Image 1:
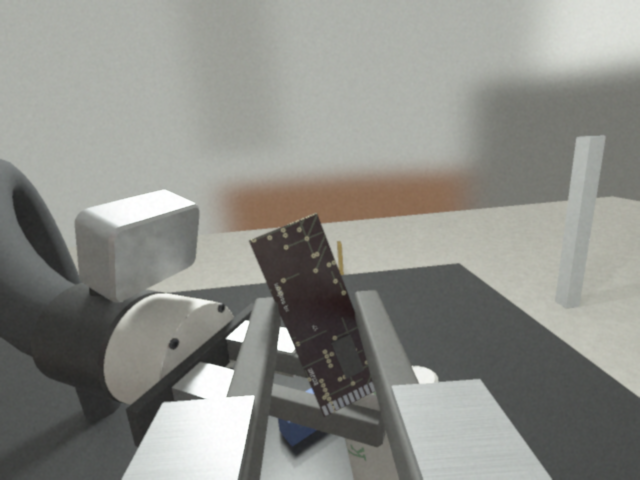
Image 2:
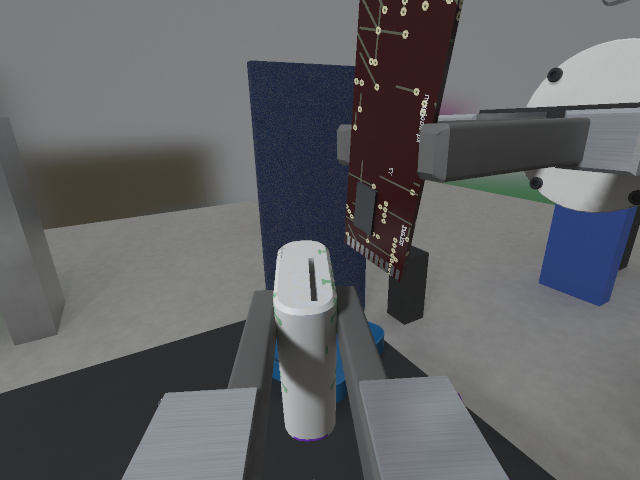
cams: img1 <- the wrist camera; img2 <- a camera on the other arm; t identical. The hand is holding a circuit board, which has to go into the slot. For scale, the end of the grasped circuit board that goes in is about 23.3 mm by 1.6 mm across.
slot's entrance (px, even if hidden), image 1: (369, 380)
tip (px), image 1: (353, 401)
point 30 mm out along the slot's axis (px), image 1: (356, 312)
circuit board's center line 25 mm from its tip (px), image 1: (328, 338)
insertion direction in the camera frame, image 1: [0.20, 0.95, 0.24]
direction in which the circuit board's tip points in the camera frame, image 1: [0.36, 0.92, 0.17]
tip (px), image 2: (371, 260)
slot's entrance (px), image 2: (312, 277)
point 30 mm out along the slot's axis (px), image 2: (310, 183)
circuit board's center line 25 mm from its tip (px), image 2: (381, 187)
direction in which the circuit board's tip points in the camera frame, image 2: [-0.01, 0.79, 0.61]
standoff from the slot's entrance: 5.2 mm
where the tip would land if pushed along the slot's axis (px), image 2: (371, 274)
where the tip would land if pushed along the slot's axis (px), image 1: (356, 413)

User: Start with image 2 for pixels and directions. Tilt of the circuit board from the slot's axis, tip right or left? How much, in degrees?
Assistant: 2° left

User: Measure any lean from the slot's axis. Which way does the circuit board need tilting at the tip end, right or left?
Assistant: Right

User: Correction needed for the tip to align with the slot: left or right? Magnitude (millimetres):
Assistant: 18.0 mm left

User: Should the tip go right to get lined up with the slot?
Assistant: no

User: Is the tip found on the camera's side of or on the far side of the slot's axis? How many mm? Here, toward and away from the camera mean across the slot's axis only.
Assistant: 2.3 mm to the far side

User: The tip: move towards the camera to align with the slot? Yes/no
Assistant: yes

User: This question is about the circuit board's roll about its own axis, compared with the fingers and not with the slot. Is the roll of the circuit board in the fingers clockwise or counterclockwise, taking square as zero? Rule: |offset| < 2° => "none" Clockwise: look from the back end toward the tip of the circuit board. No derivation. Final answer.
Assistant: counterclockwise

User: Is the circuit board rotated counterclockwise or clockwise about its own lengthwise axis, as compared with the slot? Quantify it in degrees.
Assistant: 35° counterclockwise

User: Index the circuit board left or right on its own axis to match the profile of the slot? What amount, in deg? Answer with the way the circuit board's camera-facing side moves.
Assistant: 35° left

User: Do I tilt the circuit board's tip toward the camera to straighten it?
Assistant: Yes.

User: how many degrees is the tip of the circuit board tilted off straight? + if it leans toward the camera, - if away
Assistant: -10°
